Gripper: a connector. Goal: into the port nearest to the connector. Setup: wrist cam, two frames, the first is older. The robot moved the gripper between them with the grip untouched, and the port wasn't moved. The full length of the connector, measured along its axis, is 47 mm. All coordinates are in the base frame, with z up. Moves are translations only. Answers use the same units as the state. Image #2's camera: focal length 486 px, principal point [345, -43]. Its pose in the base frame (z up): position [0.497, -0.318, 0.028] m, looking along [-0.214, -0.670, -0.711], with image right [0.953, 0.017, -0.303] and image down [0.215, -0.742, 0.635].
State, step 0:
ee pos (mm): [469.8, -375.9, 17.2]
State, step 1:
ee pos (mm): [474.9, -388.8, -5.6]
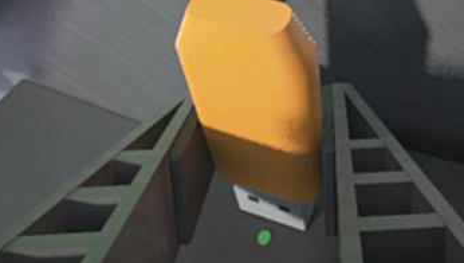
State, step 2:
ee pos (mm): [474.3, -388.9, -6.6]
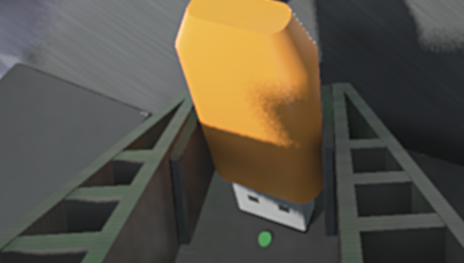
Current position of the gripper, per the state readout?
[474.3, -388.9, -6.6]
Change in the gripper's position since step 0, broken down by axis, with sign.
[4.5, -13.0, -23.8]
